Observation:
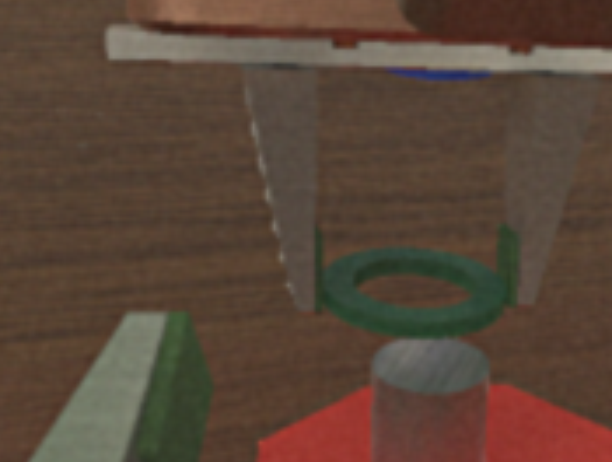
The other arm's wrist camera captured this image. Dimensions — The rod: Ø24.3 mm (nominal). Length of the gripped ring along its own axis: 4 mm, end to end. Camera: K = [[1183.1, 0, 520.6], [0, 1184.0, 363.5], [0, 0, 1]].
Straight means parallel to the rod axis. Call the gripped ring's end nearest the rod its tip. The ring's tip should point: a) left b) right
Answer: b

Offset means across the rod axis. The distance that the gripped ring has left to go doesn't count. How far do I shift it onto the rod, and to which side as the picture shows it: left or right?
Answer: 4.3 mm to the right

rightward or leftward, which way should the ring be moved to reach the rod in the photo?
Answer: rightward

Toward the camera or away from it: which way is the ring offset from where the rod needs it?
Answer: Away

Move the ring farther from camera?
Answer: No

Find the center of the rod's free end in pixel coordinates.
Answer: (431,364)

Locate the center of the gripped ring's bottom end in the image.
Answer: (413,299)

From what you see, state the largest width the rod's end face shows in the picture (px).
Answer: 118 px

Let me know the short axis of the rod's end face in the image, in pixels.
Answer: 56 px

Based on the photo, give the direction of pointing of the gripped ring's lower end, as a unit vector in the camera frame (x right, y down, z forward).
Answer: [-0.10, 0.89, 0.45]

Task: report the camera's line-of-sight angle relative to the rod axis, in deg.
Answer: 61°

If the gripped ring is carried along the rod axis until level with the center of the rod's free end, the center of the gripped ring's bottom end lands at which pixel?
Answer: (412,323)
